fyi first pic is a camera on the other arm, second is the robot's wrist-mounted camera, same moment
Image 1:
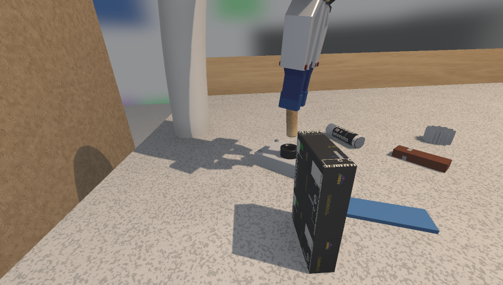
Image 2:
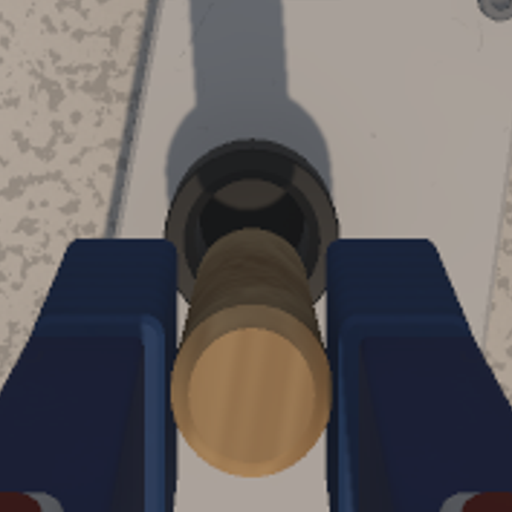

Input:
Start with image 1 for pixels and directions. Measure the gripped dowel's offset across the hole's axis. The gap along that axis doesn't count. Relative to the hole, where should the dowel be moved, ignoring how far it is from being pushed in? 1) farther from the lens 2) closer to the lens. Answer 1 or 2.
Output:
1
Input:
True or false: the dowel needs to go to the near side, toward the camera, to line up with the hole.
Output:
False
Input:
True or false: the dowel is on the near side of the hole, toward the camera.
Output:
True
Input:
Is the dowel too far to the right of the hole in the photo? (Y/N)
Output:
Y
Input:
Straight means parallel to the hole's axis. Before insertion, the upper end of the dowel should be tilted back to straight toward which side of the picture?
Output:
Right
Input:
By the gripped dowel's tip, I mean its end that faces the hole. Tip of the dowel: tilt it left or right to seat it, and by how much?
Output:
Left by 3°
